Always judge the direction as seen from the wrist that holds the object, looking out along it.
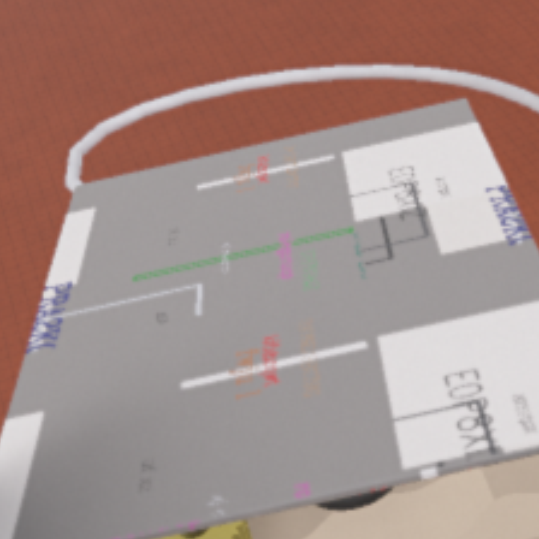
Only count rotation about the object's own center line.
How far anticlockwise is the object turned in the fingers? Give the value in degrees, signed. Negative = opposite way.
14
